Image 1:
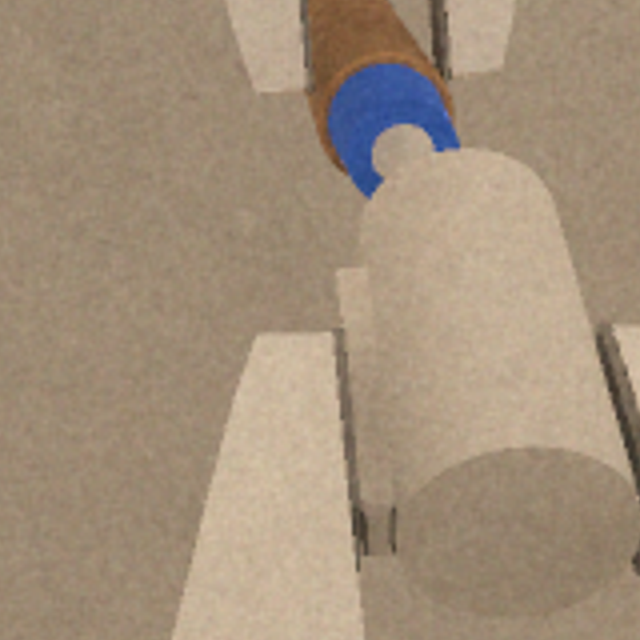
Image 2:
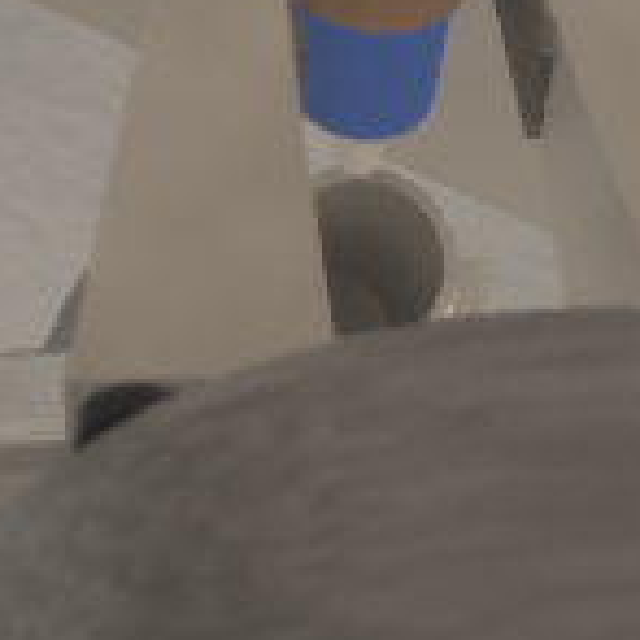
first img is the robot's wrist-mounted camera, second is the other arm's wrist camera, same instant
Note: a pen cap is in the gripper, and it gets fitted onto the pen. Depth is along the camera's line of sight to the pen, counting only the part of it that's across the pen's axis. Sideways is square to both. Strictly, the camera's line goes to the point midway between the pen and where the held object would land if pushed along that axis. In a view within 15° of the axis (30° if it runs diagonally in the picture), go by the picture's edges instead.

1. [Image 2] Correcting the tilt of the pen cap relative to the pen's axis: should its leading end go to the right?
no
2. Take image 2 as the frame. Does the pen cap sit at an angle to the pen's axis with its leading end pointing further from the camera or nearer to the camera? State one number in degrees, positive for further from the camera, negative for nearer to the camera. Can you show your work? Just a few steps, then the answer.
Leading end at (365, 258)
20 mm back along its center line: (335, 315)
If it were straight, that would be at (352, 384)
The difference has a component of 58.9 px further from the camera
At about 9.61 px/mm, that's 58.9 / 9.61 = 6.1 mm
Its rear end leans asin(6.1 / 20) = 18° that way, so its leading end points nearer to the camera
Answer: -18
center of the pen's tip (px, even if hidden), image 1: (416, 180)
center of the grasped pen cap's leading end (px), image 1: (457, 227)
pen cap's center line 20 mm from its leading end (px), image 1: (490, 390)
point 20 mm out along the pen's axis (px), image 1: (450, 250)
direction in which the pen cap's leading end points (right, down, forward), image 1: [-0.03, -0.57, 0.82]
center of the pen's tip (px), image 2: (356, 155)
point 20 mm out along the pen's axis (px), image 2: (344, 297)
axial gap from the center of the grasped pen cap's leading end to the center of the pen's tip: 14.4 mm
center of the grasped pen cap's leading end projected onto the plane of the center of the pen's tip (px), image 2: (375, 154)
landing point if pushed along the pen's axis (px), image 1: (432, 180)
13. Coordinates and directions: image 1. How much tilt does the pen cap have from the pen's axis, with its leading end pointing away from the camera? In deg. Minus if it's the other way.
-16
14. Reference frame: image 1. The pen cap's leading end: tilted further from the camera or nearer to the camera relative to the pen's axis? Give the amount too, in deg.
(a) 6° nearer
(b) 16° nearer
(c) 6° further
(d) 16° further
b
